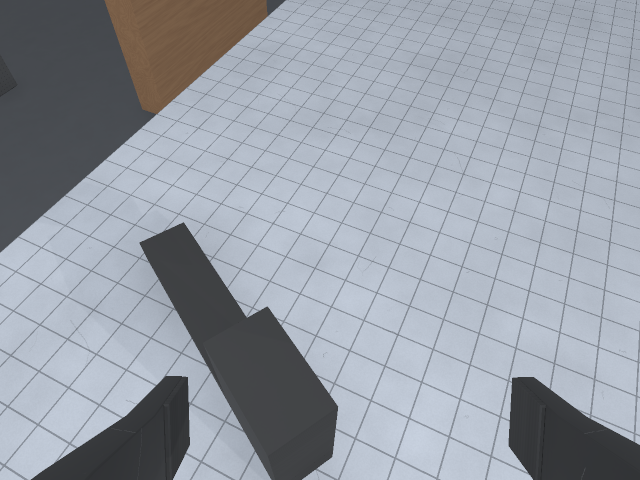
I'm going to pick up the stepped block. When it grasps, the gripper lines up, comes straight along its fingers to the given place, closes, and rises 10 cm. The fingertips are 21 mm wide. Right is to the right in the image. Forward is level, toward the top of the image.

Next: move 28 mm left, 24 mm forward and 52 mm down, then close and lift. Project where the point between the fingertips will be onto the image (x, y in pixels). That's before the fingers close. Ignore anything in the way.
(273, 393)

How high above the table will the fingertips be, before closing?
52 mm

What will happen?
It's held firmly, and lifts cleanly.

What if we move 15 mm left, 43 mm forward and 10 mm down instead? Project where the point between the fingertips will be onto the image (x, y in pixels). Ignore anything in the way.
(302, 302)

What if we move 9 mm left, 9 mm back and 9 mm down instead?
(319, 452)

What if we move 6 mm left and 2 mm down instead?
(330, 413)

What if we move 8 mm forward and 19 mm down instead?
(345, 405)

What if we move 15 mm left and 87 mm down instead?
(305, 475)

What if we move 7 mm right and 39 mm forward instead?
(365, 298)

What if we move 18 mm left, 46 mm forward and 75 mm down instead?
(300, 365)
